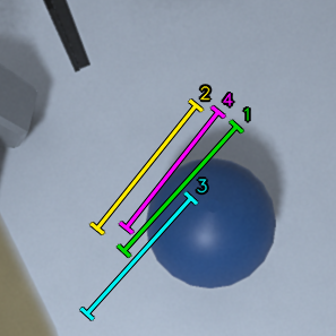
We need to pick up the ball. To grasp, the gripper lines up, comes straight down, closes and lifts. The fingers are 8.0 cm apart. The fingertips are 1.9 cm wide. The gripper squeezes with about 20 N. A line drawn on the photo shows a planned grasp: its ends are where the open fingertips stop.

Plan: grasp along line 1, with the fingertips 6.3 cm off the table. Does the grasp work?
No.
